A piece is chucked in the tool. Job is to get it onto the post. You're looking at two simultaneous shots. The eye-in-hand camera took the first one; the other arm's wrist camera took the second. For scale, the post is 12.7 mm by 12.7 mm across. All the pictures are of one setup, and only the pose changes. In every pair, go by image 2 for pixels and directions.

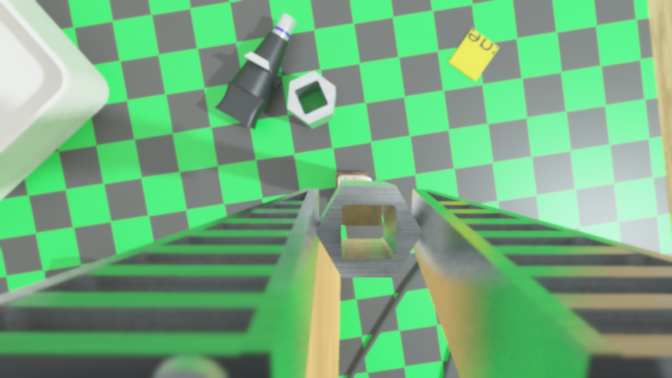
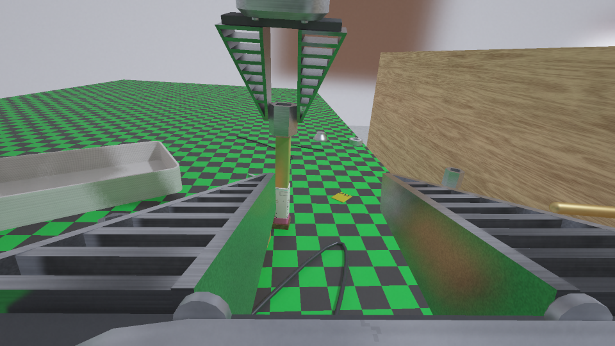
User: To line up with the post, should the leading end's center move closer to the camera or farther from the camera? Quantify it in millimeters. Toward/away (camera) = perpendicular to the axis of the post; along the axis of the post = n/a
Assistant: 3.3 mm farther
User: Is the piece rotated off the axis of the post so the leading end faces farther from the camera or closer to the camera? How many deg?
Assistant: 0°
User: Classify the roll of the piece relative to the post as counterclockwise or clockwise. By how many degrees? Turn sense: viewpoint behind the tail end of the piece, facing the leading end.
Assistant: 0°
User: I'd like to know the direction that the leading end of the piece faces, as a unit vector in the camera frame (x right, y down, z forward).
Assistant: [-0.06, 0.92, 0.39]
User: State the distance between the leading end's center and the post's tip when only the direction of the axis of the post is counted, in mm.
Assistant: 3.2

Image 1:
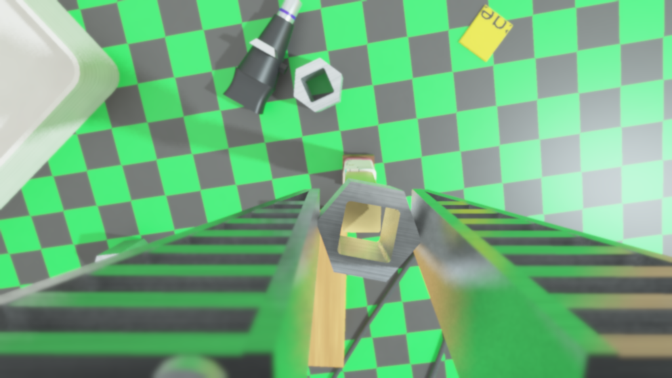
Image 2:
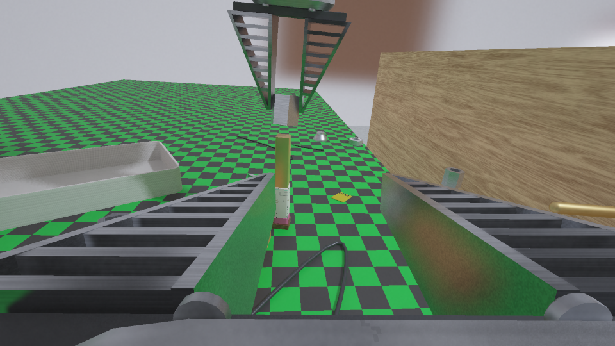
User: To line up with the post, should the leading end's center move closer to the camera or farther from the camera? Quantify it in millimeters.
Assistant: 1.7 mm closer
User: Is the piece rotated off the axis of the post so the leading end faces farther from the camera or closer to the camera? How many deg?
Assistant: 8° closer
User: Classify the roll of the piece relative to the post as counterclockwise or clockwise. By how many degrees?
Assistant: 10° clockwise
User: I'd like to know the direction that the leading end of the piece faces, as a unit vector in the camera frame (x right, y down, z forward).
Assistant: [-0.11, 0.96, 0.26]
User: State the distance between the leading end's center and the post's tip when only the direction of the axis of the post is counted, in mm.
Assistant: 10.3

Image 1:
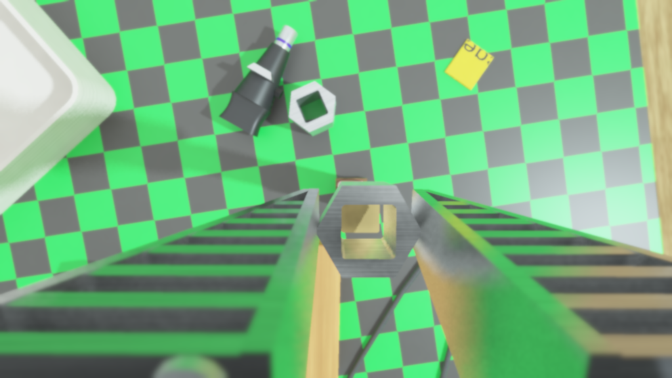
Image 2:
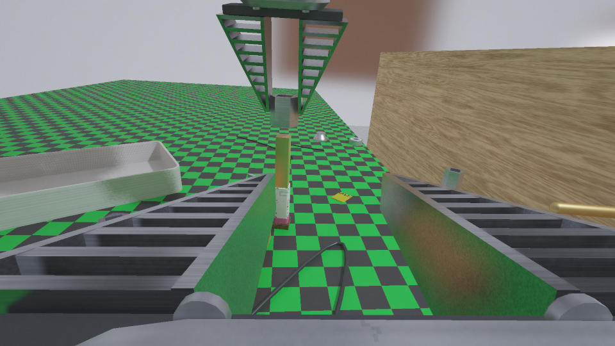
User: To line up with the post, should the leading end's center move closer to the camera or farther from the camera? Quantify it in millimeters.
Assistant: 0.0 mm
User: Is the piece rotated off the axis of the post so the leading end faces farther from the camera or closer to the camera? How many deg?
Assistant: 0°
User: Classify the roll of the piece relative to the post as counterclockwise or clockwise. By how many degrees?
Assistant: 0°
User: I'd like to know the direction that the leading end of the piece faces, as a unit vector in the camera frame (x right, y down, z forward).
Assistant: [-0.06, 0.92, 0.39]
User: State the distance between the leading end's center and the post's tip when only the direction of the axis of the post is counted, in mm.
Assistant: 9.9

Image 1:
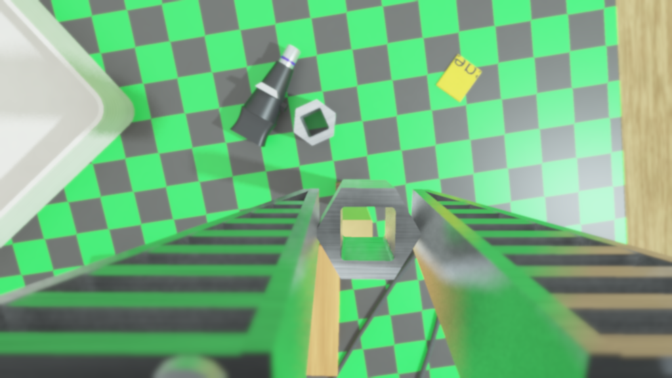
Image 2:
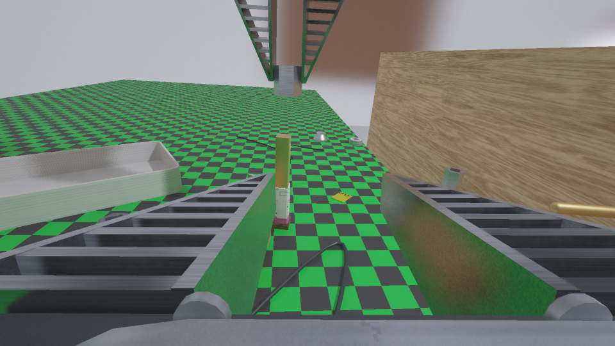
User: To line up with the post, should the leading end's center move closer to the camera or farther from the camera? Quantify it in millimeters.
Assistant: 15.3 mm closer
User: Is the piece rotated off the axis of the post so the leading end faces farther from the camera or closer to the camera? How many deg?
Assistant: 3° closer
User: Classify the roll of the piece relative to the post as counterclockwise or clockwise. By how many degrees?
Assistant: 0°
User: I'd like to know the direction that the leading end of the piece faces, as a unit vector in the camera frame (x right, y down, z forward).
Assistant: [-0.03, 0.94, 0.34]
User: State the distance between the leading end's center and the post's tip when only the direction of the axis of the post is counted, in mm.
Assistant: 33.8
